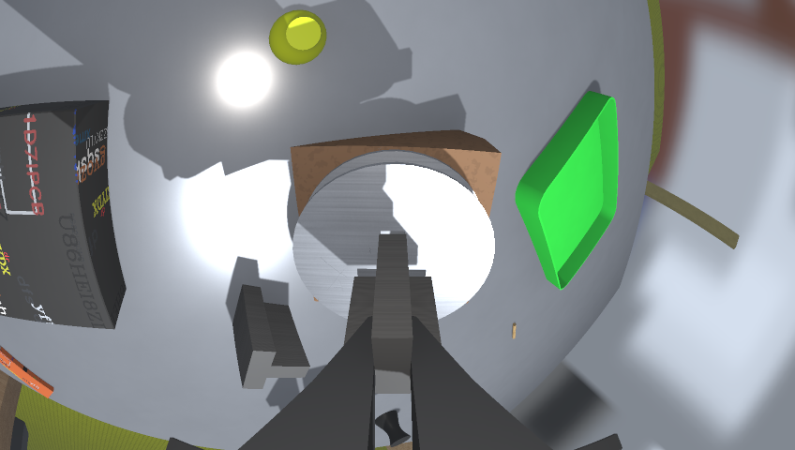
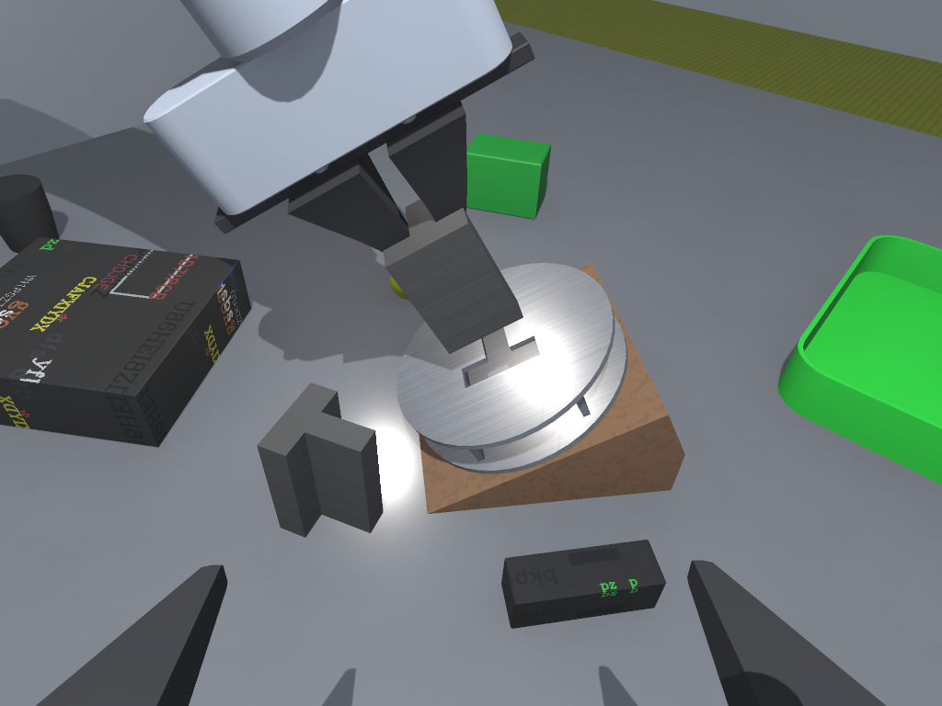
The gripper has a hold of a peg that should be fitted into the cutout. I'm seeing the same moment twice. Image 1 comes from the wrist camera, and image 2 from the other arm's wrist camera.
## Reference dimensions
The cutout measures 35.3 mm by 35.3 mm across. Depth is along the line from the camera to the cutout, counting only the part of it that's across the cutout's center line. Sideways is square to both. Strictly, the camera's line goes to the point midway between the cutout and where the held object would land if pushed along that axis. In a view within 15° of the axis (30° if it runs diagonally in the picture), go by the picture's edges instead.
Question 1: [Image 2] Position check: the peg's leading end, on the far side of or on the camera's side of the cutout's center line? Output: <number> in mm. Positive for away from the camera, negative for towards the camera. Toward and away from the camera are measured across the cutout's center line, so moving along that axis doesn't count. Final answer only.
+7.9
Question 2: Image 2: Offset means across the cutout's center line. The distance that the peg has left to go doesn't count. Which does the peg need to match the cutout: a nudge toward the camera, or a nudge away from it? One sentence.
It needs a nudge toward the camera.
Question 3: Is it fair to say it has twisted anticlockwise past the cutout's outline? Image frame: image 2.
Yes
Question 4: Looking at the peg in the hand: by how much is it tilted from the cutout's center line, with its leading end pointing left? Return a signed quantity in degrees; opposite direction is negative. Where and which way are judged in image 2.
-0.5
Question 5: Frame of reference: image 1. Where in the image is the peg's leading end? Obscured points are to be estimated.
[392, 267]
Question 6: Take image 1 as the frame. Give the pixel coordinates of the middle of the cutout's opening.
[391, 261]
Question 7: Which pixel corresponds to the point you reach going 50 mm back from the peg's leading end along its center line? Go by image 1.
[392, 366]
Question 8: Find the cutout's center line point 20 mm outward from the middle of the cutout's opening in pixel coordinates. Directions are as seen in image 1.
[392, 288]
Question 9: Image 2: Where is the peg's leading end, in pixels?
[478, 311]
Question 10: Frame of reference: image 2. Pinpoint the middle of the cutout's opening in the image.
[495, 344]
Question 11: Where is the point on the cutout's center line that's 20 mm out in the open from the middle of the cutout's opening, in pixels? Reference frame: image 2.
[476, 314]
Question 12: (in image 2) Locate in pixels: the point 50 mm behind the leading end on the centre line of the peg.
[422, 224]
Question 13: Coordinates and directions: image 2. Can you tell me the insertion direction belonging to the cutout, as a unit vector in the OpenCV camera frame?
[0.43, 0.63, 0.64]
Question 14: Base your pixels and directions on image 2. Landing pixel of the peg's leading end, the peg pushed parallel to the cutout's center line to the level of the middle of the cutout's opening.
[492, 332]
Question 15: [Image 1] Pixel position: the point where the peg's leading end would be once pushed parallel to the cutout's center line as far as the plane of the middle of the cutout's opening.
[392, 248]
